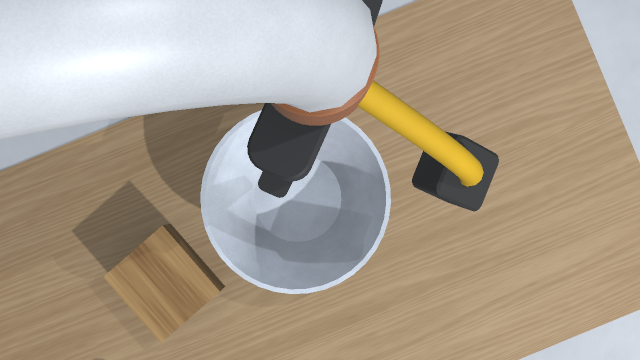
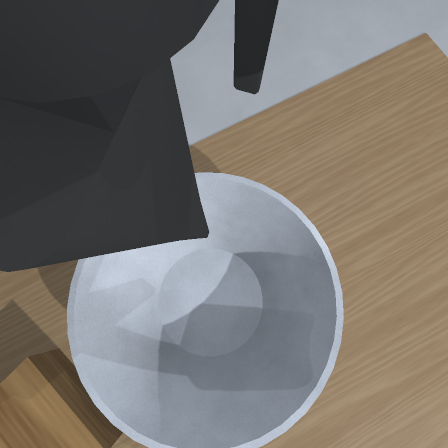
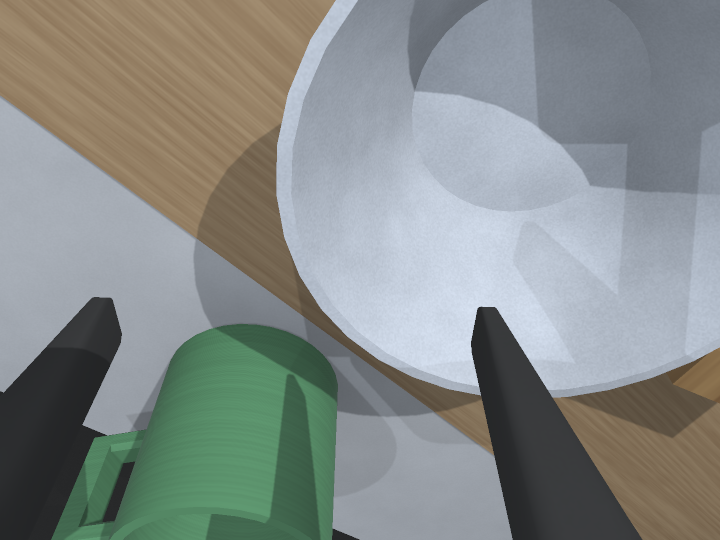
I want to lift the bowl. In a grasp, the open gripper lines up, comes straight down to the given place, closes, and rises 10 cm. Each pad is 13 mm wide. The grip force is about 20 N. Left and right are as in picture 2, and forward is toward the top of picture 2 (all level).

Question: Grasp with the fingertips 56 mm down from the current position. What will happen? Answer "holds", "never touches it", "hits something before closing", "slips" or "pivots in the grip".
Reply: pivots in the grip
